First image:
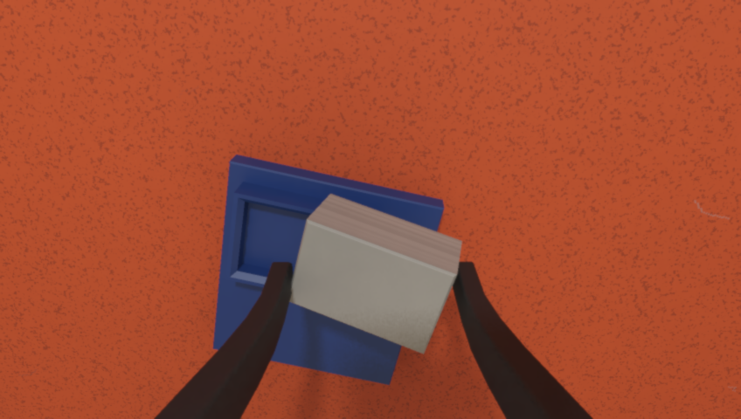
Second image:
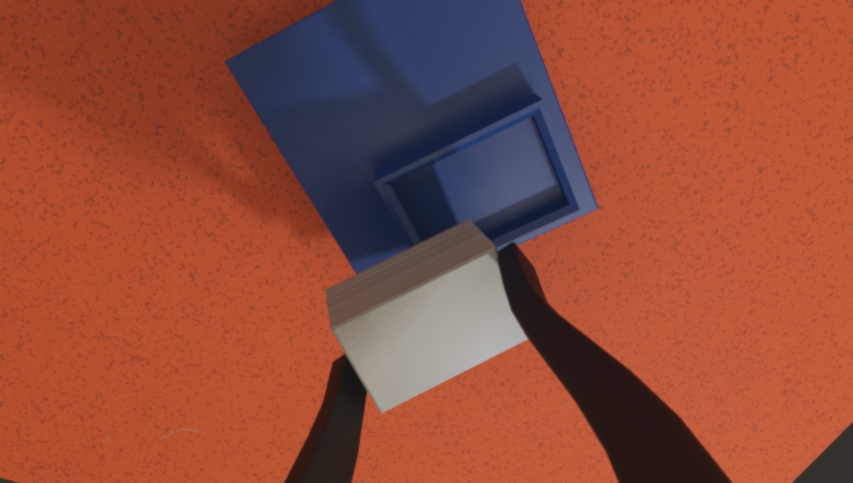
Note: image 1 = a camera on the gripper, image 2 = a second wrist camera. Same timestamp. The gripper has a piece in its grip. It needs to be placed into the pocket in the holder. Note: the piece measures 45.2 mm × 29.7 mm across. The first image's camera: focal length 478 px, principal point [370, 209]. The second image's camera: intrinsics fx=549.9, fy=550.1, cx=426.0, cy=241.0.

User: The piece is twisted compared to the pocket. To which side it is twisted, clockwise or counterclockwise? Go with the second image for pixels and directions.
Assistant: Clockwise
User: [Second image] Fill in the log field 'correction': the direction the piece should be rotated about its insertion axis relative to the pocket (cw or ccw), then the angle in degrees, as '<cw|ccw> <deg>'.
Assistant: ccw 3
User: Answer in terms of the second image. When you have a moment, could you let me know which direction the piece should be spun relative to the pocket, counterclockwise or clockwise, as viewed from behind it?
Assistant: Counterclockwise
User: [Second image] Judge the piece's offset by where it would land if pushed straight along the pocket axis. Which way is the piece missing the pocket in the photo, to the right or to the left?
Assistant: It's missing it to the left.
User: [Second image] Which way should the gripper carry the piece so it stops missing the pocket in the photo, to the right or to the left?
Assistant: It should carry it to the right.
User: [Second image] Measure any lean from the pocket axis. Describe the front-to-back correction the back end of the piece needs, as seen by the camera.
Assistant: Leaning away from the camera
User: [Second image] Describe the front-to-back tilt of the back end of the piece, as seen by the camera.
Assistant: Leaning toward the camera
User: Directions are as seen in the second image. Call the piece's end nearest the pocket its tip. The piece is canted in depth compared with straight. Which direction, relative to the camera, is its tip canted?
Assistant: Away from the camera
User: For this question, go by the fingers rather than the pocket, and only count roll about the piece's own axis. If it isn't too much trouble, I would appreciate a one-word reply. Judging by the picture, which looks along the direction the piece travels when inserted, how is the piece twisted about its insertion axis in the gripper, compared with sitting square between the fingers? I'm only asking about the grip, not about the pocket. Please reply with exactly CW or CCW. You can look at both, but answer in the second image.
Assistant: CW
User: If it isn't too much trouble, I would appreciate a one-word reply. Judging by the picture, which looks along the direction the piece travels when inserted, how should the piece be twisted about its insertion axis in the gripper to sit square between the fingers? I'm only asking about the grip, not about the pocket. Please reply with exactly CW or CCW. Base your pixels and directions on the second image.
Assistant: CCW
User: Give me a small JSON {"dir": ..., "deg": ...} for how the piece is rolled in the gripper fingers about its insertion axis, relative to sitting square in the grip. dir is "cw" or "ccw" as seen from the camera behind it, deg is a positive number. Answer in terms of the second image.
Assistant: {"dir": "cw", "deg": 16}
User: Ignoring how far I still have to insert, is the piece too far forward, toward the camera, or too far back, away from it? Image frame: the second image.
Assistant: It's too far back.
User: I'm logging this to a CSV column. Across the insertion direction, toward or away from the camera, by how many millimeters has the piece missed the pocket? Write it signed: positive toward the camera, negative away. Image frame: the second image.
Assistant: -20.8
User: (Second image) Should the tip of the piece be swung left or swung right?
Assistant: It should be swung right.
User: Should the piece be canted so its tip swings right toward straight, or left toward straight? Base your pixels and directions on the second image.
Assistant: Right
